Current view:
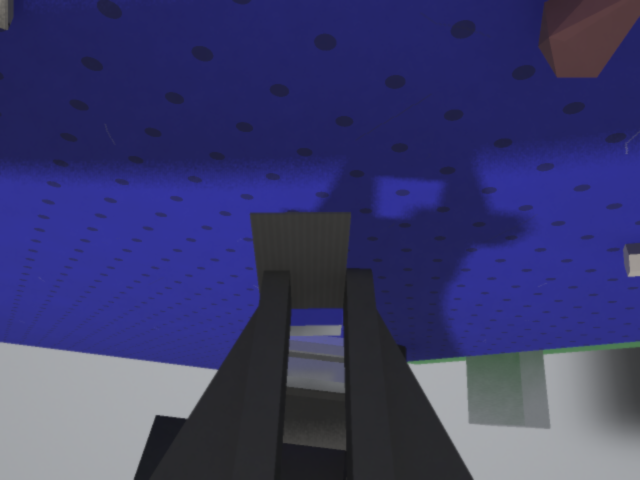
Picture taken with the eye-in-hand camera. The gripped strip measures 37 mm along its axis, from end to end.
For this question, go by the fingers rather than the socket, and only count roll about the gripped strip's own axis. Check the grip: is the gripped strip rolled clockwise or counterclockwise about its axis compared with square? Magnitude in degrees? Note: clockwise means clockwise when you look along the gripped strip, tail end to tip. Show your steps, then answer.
Across its tip, its midline runs from (264, 334) to (340, 333)
Square in the fingers, that would run from (264, 333) to (340, 335)
So it's rolled about 2° counterclockwise
So: Counterclockwise, 2°

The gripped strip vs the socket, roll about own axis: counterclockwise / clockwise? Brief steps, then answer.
Across its tip, its midline runs from (264, 334) to (340, 333)
Matched to the socket, that would run from (265, 330) to (340, 337)
So it's rolled about 7° counterclockwise
So: Counterclockwise

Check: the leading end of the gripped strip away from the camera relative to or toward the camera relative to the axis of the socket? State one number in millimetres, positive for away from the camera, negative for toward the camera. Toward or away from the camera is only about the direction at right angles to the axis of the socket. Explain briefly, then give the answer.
Tip at (302, 334), socket at (309, 355)
Gap along the axis ≈ 8.7 mm
Pushed straight in, it lands at (301, 354)
Its miss has a component of 0.8 px away from the camera
Scale that way ≈ 3.74 px/mm
Offset = 0.8 / 3.74 = 0.2 mm
So: 0.2

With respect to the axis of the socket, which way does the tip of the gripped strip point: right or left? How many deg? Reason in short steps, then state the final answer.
Tip at (302, 334)
30 mm back along its center line: (301, 241)
If it were straight, that would be at (308, 242)
The difference has a component of 7.4 px left
At about 5.59 px/mm, that's 7.4 / 5.59 = 1.3 mm
Its tail end leans asin(1.3 / 30) = 2° that way, so its tip points right
So: Right, 2°
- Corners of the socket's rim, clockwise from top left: (273, 348), (346, 357), (345, 362), (272, 353)
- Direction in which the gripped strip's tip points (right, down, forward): [-0.02, 0.70, 0.72]
